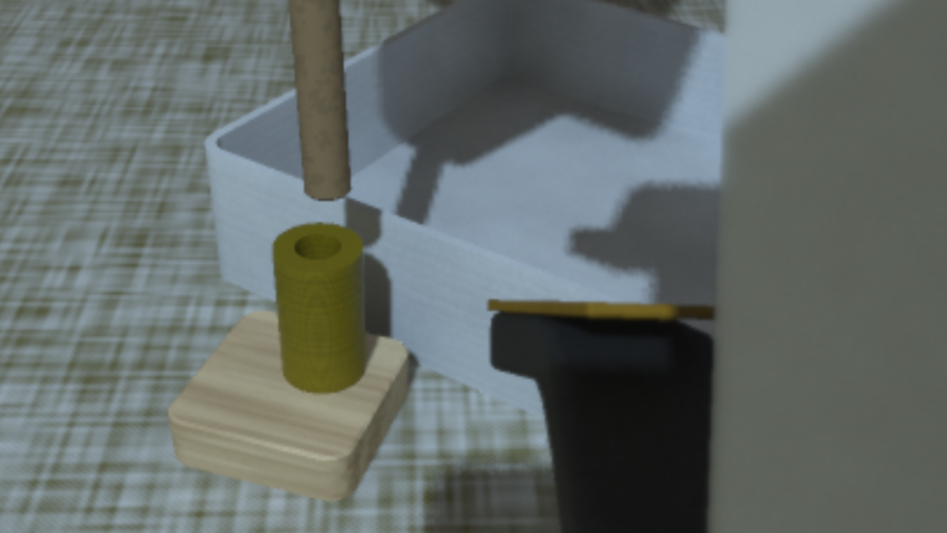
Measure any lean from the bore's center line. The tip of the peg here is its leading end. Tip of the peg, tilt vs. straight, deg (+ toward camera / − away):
8°
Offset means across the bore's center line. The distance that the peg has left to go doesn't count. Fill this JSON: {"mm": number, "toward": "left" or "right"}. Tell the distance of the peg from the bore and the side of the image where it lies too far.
{"mm": 2, "toward": "right"}
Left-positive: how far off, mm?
-2 mm
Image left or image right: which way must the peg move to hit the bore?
Image left
